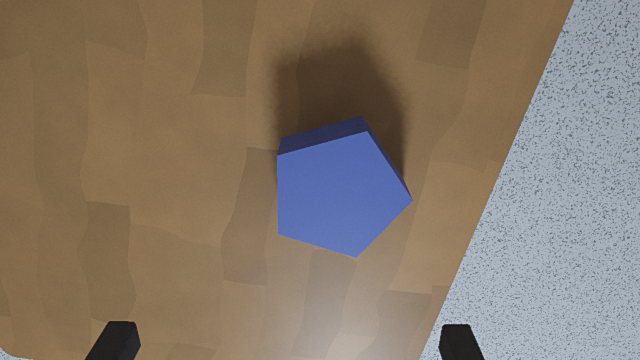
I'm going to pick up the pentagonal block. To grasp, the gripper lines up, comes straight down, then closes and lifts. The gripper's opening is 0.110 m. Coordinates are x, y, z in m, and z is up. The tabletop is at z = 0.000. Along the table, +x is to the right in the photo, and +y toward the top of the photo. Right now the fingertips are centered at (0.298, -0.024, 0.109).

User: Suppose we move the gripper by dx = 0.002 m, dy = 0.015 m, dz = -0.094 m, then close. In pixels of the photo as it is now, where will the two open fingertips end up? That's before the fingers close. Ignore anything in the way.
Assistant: (205, 184) and (403, 186)

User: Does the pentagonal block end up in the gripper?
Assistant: No.
